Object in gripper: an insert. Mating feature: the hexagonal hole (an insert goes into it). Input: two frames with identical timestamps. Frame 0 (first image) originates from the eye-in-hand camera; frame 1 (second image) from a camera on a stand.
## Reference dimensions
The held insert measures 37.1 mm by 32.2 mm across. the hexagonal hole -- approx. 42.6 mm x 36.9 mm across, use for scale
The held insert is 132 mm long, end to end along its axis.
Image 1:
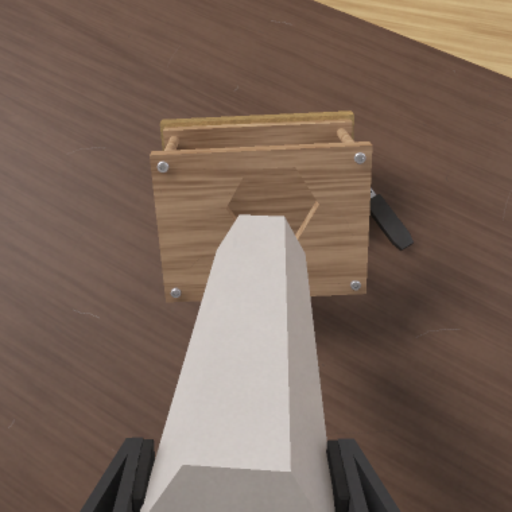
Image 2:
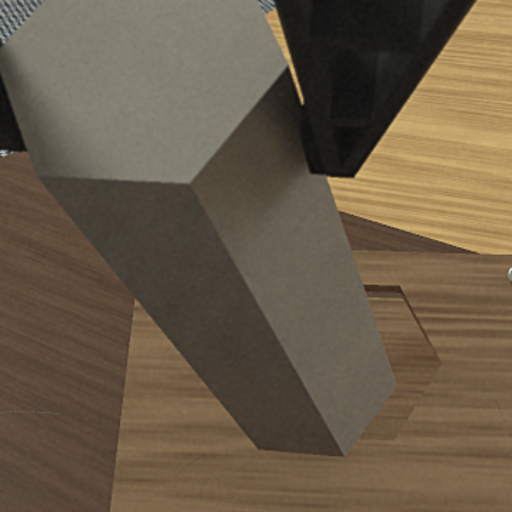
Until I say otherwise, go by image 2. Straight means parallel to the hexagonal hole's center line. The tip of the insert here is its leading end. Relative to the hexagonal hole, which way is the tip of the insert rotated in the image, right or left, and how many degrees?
Right, 4 degrees

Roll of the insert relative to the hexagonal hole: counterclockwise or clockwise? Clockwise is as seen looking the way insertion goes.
Clockwise

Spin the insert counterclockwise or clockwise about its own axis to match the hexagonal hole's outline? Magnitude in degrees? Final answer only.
Counterclockwise, 3°

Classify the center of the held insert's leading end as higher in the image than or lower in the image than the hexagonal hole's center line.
Lower

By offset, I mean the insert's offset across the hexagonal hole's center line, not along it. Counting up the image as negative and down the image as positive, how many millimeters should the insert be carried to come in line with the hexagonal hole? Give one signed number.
-9.7 mm

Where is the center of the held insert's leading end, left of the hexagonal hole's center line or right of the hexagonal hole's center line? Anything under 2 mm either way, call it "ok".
Left

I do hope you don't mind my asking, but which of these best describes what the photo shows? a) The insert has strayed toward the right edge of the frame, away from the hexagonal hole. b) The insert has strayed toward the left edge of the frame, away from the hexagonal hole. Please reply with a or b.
b

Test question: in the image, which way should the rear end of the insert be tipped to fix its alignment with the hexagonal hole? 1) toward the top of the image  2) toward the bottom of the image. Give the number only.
2

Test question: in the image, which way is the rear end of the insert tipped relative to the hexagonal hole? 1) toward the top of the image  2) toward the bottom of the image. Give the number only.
1
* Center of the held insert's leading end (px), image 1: (260, 251)
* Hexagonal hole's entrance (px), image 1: (272, 206)
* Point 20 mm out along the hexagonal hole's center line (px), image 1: (275, 224)
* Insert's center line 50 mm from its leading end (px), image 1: (255, 311)
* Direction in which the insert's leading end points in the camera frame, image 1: [0.07, -0.28, 0.96]
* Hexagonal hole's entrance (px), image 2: (351, 359)
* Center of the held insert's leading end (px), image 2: (311, 378)
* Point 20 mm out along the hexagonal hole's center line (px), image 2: (345, 339)
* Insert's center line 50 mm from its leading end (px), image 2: (267, 297)
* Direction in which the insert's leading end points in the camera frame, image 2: [0.13, 0.44, 0.89]
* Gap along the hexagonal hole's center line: 24.5 mm
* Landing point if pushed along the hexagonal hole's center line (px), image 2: (321, 401)
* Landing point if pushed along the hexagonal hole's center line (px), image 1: (258, 227)

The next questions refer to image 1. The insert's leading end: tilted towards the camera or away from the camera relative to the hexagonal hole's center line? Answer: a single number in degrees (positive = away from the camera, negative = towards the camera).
+5

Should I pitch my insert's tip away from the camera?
No.
